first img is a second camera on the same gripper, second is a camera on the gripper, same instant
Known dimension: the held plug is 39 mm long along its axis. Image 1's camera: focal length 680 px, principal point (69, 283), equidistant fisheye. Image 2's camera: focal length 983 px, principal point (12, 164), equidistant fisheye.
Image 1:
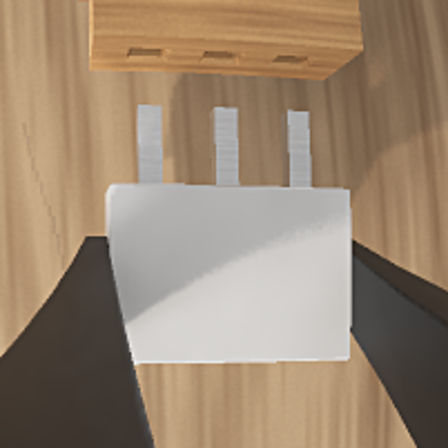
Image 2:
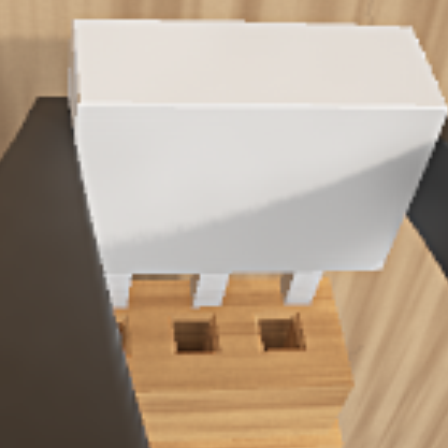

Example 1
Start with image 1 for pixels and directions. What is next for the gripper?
It's lined up and straight, so slide it straight in.
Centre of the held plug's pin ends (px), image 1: (223, 110)
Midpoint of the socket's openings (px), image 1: (221, 58)
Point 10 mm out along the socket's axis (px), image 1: (223, 117)
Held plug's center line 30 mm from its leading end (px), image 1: (225, 299)
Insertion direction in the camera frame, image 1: [0.00, -1.00, -0.02]
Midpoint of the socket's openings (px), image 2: (193, 333)
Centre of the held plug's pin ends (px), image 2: (204, 295)
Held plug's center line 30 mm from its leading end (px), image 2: (245, 126)
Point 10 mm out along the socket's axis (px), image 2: (205, 289)
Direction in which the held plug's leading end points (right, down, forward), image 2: [0.00, 0.69, 0.72]
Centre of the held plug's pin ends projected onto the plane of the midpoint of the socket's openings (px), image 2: (194, 333)
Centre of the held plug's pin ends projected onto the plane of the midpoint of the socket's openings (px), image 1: (221, 57)
